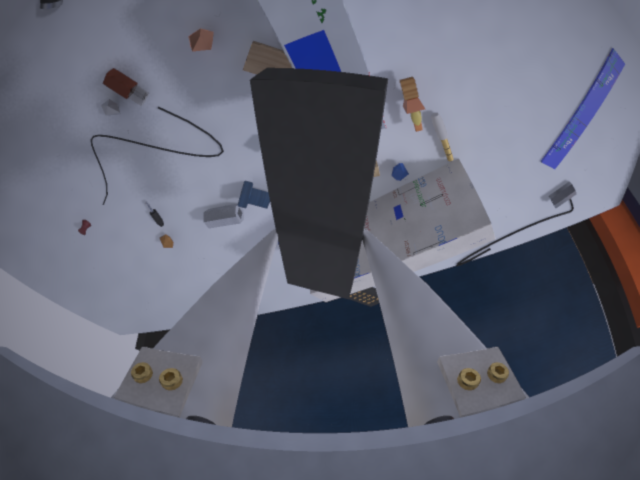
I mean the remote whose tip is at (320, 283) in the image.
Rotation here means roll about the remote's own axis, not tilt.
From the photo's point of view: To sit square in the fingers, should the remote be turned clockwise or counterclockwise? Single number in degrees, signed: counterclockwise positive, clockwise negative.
+16

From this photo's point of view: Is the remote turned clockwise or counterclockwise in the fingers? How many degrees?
16° clockwise

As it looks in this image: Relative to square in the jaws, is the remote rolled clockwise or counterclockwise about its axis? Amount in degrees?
16° clockwise

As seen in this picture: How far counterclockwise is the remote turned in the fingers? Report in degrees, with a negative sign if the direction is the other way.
-16
